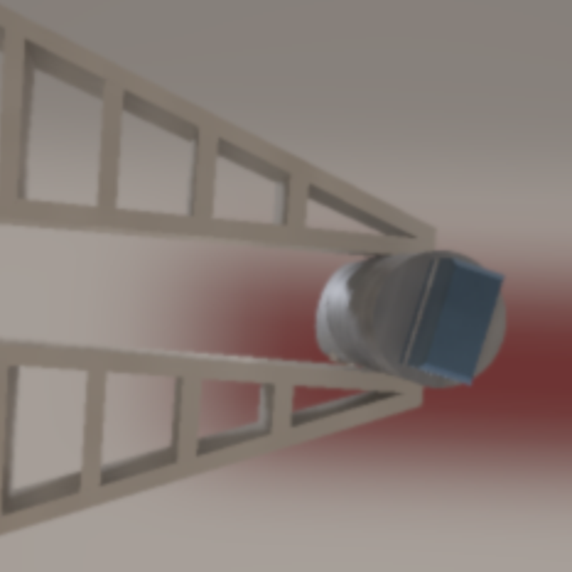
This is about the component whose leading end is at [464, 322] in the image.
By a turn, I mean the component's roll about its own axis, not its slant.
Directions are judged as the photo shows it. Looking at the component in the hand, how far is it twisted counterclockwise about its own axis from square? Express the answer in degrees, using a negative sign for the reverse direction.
-13
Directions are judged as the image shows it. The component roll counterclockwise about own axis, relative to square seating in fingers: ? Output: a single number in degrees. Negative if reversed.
-13
